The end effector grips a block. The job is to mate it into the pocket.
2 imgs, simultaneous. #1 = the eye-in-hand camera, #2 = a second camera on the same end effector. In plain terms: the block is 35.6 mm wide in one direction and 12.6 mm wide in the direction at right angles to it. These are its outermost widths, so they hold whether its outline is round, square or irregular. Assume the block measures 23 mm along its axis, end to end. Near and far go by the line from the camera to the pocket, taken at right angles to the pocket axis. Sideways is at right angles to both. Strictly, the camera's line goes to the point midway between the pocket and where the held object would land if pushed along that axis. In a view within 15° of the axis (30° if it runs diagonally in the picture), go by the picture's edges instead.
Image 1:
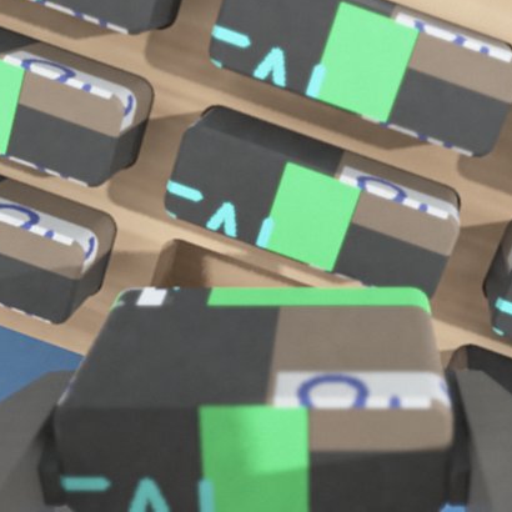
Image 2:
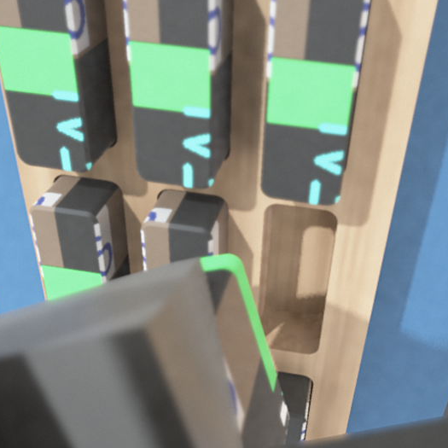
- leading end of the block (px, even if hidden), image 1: (273, 334)
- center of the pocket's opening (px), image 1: (275, 319)
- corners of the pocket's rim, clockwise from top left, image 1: (165, 233), (414, 322), (381, 403), (140, 317)
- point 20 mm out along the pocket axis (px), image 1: (245, 394)
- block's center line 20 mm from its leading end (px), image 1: (257, 439)
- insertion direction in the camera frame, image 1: [0.10, -0.26, 0.96]
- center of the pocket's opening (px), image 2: (293, 285)
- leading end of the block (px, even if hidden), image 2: (232, 346)
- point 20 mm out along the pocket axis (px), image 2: (278, 360)
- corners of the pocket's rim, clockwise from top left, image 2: (264, 201), (339, 211), (317, 356), (255, 346)
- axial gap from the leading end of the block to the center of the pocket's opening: 19.3 mm
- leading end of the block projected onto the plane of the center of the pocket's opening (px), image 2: (252, 276)
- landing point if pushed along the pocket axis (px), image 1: (298, 271)
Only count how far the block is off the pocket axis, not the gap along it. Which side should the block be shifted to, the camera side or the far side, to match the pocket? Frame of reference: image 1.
The far side, 8.2 mm.
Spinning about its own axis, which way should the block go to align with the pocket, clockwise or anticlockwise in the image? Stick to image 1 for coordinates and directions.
It should go clockwise.
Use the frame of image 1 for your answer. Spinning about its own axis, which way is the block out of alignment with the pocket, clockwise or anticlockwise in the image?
It's out anticlockwise.
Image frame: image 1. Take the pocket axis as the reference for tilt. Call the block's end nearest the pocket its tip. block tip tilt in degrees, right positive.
-6
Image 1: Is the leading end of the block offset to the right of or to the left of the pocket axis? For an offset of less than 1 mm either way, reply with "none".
none
